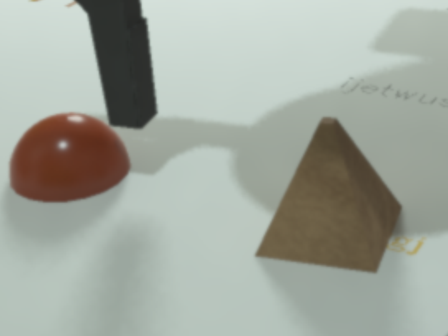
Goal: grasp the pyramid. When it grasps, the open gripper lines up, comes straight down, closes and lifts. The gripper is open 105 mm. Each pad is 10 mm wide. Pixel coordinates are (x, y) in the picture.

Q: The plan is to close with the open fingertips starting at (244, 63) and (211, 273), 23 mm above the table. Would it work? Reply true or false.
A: false
